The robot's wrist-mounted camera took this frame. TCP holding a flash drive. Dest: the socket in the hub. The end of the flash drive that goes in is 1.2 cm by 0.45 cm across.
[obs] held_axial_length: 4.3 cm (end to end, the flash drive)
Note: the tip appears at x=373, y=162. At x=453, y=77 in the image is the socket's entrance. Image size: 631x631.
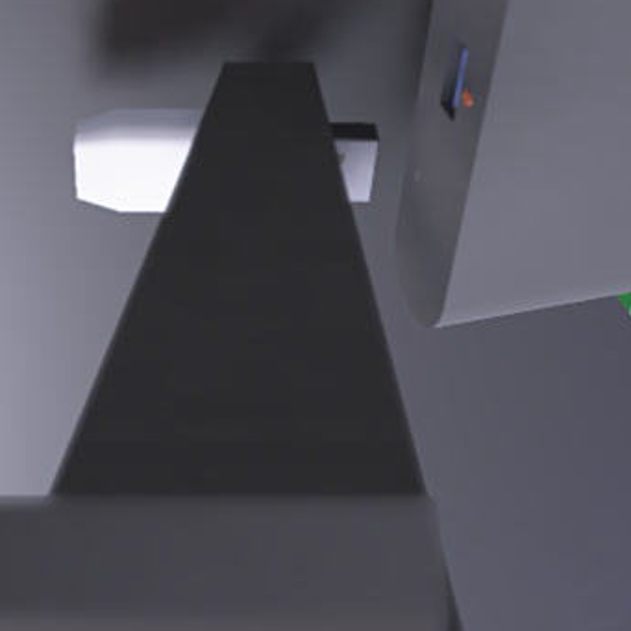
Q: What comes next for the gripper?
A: Swing the flash drive's rear end 8 degrees down in the image and 10 degrees toward the camera, pivoting on its tip. Roll it 3 degrees counterclockwise, as seen from its rear end. Shift the flash drive 10.9 mm up in the image and 12.2 mm toward the camera. Then guide it straight in.
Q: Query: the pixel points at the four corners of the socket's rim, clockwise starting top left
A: x=452, y=29, x=467, y=48, x=453, y=123, x=439, y=103
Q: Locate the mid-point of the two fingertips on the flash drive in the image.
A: x=271, y=137
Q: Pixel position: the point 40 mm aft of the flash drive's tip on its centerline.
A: x=101, y=159
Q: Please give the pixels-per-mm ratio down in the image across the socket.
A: 7.1
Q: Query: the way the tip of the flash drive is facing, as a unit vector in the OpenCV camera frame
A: [0.99, 0.02, 0.12]
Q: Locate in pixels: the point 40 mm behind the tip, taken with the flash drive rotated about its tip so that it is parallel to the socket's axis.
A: x=104, y=197
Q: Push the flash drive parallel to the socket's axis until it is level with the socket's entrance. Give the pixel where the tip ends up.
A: x=428, y=155
